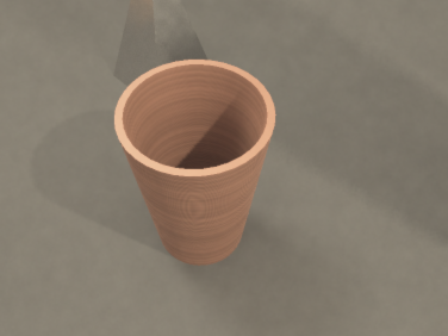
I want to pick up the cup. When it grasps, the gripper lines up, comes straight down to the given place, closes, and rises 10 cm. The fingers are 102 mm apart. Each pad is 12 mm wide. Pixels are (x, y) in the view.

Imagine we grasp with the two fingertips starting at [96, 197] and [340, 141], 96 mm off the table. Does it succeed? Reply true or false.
false
